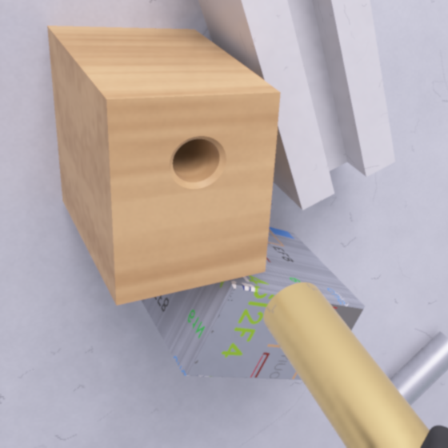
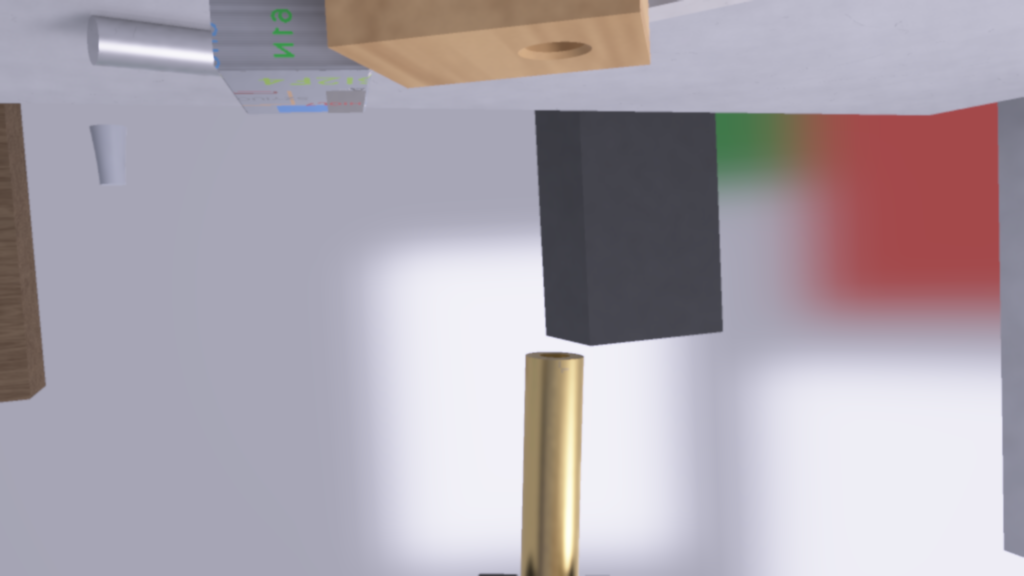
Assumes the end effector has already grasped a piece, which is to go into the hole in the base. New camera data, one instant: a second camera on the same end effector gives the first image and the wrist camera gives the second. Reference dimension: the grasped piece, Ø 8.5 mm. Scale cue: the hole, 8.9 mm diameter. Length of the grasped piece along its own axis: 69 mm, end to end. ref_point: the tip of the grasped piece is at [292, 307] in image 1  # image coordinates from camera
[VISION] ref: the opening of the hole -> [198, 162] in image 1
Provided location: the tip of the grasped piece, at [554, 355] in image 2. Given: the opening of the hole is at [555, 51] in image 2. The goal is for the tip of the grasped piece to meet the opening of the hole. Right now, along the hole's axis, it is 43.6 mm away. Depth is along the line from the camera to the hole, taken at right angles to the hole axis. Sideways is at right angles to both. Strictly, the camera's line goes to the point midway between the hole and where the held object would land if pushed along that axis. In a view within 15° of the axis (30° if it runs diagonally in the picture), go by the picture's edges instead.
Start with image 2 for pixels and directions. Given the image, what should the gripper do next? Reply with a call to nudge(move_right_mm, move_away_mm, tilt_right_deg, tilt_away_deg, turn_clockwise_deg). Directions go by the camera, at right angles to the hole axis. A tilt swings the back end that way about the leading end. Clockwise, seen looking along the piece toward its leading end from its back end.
nudge(2.2, 3.1, 4, 0, 0)
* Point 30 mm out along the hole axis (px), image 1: [271, 243]
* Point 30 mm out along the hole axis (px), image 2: [564, 259]
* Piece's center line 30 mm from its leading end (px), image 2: [549, 559]
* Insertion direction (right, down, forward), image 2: [-0.05, -1.00, -0.06]
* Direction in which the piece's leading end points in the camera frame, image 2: [0.02, -1.00, -0.06]
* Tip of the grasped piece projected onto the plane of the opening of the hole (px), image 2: [539, 46]
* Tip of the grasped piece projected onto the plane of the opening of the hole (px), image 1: [179, 173]
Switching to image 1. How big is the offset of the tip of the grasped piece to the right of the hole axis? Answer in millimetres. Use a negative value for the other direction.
-3.7
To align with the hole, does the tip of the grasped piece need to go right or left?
Right
